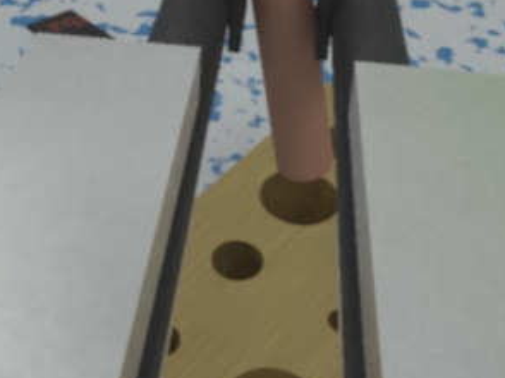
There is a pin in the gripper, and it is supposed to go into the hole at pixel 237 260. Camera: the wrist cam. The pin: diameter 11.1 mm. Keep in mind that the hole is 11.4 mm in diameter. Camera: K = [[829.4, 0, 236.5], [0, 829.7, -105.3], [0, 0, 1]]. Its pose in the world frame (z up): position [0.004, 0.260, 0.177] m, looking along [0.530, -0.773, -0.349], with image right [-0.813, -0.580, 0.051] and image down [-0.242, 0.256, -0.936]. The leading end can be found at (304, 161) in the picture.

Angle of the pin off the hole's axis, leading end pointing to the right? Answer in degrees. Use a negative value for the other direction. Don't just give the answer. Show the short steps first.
Leading end at (304, 161)
30 mm back along its center line: (286, 25)
If it were straight, that would be at (317, 24)
The difference has a component of 31.7 px to the left
At about 5.56 px/mm, that's 31.7 / 5.56 = 5.7 mm
Its upper end leans asin(5.7 / 30) = 11° that way, so its leading end points to the right
=> 11
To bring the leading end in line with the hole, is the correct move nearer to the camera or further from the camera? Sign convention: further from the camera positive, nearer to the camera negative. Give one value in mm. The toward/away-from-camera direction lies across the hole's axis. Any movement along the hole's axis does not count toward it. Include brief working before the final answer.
Leading end at (304, 161), hole at (237, 260)
Gap along the axis ≈ 32.6 mm
Pushed straight in, it lands at (292, 291)
Its miss has a component of 25.4 px nearer to the camera
Scale that way ≈ 3.67 px/mm
Offset = 25.4 / 3.67 = 6.9 mm
=> 6.9
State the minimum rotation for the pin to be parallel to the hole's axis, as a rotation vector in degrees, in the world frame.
[6, -9, 0]
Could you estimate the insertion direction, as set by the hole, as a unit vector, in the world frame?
[0.00, 0.00, -1.00]
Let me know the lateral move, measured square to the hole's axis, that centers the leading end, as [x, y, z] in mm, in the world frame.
[13.9, 0.1, 0.0]
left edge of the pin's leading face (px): (276, 163)
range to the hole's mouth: 19.5 cm
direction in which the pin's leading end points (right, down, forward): [0.14, 0.93, 0.34]
